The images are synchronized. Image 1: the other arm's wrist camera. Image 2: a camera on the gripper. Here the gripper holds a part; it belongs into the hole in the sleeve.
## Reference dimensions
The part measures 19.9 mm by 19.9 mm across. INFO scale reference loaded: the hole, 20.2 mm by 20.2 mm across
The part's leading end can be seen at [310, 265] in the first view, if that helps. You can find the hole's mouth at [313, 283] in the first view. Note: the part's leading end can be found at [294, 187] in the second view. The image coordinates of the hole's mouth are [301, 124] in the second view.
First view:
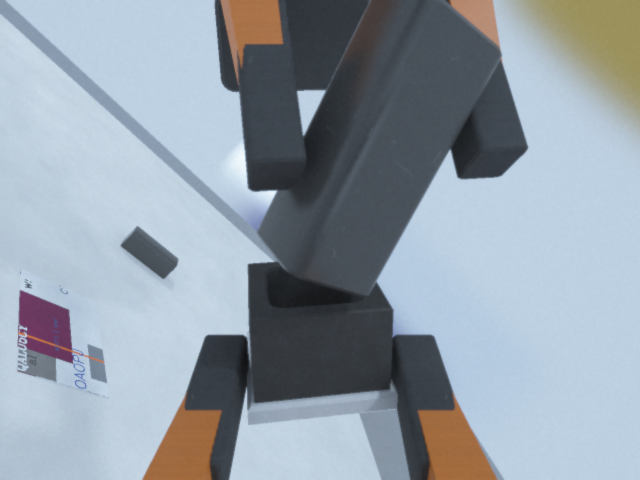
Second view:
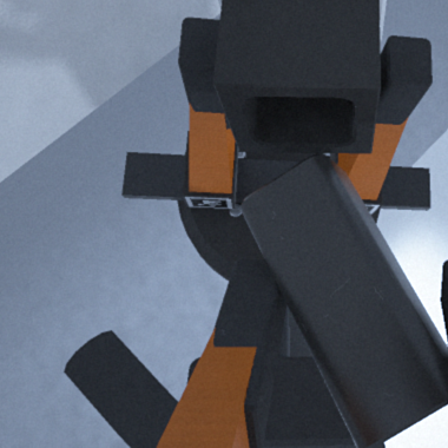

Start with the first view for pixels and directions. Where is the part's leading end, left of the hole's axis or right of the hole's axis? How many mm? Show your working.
Tip at [310, 265], hole at [313, 283]
Gap along the axis ≈ 9.1 mm
Pushed straight in, it lands at [311, 306]
Its miss has a component of 2.1 px left
Scale that way ≈ 4.74 px/mm
Offset = 2.1 / 4.74 = 0.4 mm
Final answer: 0.4 mm left
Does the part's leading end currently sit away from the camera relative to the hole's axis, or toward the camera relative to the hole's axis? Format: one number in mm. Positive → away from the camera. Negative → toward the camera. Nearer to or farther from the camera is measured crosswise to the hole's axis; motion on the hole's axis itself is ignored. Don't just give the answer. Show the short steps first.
The first view: tip at [310, 265], hole at [313, 283]
The second view: tip at [294, 187], hole at [301, 124]
Let g be the gap along the axis, d the offset away from the first view's camera, and s the offset to the right in the first view
s ≈ -0.4 mm
In the first view it looks 3.5 mm out along the axis: 0.91 g + 0.42 d = 3.5
In the second view it looks 13.1 mm out along the axis: 0.9 g - 0.44 d + 0.02 s = 13.1
Solving: g = 9.1 mm, d = -11.3 mm
Final answer: -11.3
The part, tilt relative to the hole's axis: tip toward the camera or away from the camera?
toward
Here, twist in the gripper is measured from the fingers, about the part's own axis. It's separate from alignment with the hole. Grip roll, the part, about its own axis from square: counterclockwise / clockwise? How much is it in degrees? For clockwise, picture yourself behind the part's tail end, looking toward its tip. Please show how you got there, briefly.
Across its tip, its midline runs from [270, 252] to [346, 276]
Square in the fingers, that would run from [267, 247] to [351, 282]
So it's rolled about 17° counterclockwise
Final answer: 17° counterclockwise
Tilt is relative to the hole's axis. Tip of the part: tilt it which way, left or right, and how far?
28° to the right
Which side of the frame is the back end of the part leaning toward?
Right
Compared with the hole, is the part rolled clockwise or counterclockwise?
counterclockwise
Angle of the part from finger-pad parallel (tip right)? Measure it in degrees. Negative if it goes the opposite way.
-29
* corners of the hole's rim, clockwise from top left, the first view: [265, 268], [348, 262], [368, 300], [269, 308]
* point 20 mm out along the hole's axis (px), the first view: [311, 195]
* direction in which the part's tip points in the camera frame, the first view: [-0.45, 0.87, 0.20]
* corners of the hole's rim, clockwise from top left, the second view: [241, 97], [355, 99], [353, 146], [256, 145]
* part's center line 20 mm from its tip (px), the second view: [340, 272]
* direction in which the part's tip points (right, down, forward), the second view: [-0.48, -0.80, 0.37]
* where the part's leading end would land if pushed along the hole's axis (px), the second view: [296, 147]
